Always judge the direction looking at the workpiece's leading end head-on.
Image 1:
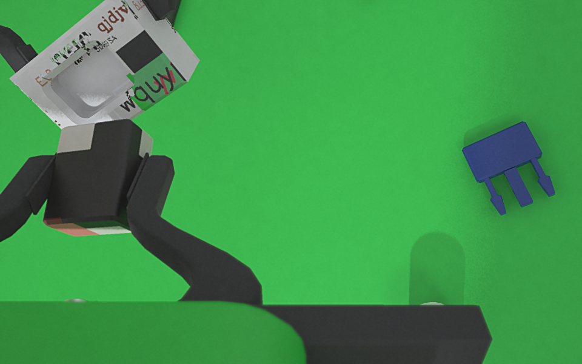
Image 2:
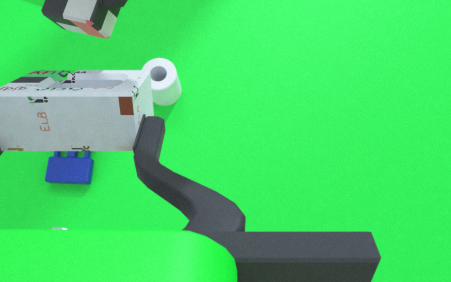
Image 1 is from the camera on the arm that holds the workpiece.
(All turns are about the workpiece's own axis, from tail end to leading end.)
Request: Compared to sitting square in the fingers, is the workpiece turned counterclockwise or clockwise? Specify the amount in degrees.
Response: 15° clockwise

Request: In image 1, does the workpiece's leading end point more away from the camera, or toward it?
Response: away

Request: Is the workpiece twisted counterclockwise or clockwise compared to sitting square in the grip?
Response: clockwise
